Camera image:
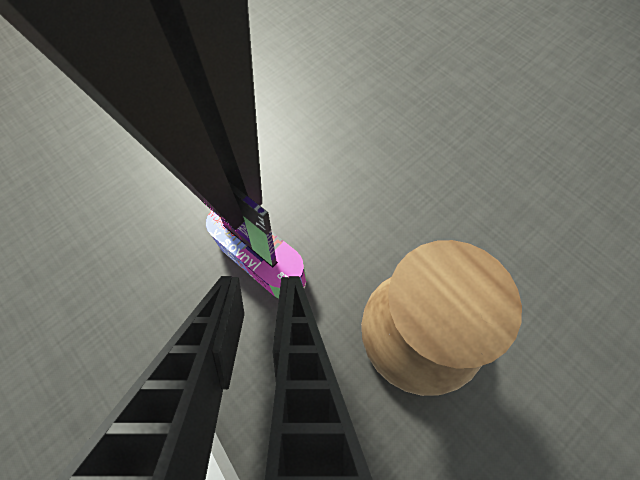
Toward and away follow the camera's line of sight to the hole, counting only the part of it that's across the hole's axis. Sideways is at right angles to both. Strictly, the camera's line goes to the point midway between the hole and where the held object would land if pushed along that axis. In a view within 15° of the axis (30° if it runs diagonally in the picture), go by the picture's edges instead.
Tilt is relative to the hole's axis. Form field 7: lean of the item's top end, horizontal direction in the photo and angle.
Right, 5.0°

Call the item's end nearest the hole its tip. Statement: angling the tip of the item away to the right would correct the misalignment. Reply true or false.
true

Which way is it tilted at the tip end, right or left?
left

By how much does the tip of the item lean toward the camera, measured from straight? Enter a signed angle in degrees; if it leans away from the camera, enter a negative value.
2.0°

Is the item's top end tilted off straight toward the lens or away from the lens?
Away from the lens, 2.0 degrees.
